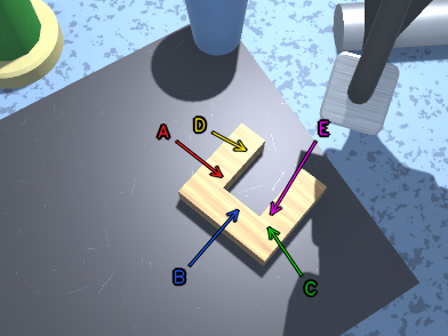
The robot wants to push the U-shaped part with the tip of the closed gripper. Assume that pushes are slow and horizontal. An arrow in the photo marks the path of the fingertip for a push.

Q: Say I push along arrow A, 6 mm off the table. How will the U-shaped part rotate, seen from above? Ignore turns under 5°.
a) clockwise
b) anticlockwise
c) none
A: c
